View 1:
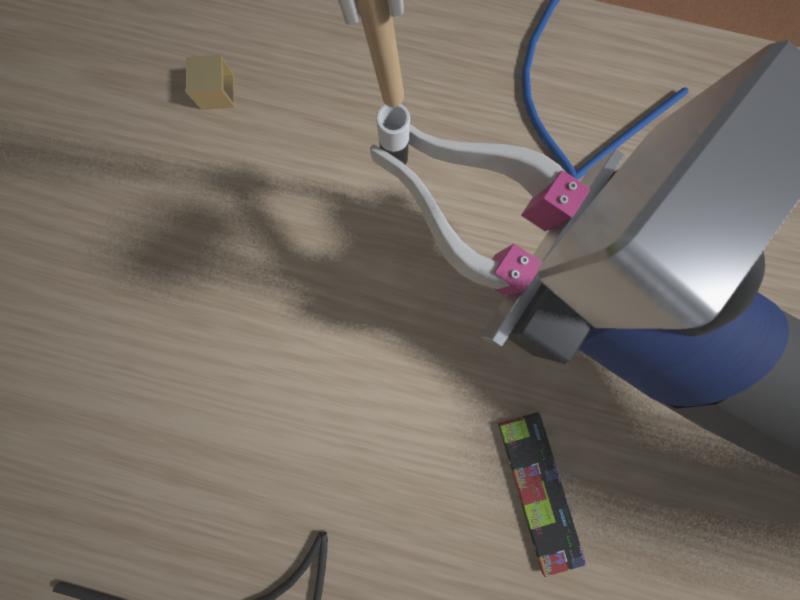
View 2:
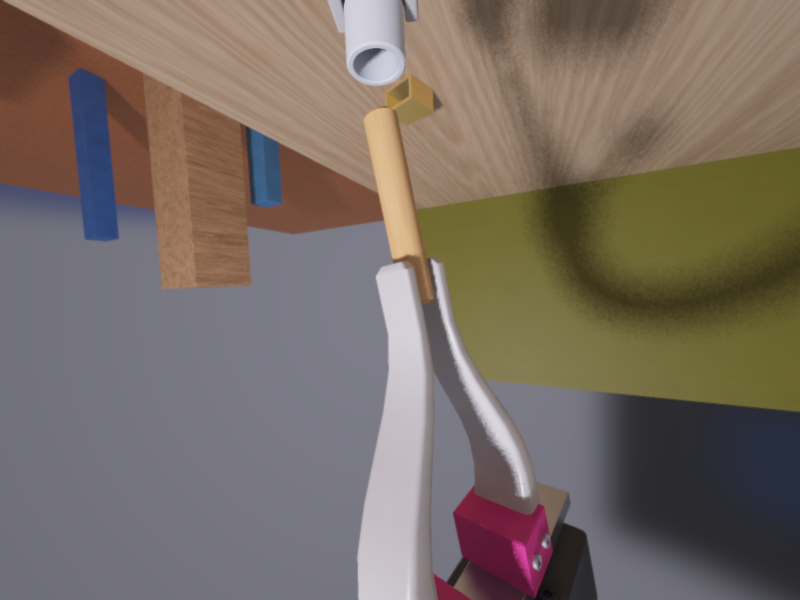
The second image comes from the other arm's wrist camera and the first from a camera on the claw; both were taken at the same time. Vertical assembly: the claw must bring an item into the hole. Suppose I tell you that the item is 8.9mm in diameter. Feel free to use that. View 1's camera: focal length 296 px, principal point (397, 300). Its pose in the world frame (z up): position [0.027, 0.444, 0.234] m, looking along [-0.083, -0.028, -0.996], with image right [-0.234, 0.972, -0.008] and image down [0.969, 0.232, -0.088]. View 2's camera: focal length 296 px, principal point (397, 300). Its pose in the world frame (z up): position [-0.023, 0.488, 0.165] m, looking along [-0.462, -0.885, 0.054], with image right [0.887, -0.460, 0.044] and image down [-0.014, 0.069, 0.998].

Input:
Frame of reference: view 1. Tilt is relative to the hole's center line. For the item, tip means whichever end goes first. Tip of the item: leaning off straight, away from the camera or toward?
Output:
Away

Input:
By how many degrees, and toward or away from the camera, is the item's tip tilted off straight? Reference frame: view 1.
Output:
6 degrees, away from the camera.

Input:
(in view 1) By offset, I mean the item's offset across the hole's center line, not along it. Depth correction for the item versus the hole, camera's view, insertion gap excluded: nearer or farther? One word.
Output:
farther

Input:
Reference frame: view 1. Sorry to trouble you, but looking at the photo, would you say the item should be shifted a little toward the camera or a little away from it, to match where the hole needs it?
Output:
away

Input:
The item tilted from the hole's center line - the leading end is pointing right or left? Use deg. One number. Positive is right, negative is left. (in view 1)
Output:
7

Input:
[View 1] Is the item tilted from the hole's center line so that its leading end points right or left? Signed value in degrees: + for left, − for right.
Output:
-7

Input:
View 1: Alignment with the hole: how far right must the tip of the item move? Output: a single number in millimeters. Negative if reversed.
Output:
0

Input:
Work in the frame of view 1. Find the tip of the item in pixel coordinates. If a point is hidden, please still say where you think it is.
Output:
(393, 98)

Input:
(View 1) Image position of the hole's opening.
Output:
(393, 117)

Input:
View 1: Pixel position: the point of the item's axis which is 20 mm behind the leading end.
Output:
(385, 60)

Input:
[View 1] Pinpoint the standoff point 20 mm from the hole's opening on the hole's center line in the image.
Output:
(391, 80)

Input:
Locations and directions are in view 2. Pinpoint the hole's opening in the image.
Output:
(376, 66)

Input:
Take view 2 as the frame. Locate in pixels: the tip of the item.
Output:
(379, 113)

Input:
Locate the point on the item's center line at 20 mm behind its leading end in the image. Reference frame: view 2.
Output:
(395, 191)

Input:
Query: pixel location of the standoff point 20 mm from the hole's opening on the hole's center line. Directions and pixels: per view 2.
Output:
(380, 146)

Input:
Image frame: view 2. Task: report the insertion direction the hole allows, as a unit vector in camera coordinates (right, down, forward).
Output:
[-0.05, -1.00, -0.05]

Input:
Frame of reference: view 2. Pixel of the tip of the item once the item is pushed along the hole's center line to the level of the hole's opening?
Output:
(377, 64)

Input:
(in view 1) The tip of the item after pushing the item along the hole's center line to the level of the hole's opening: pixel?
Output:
(394, 119)
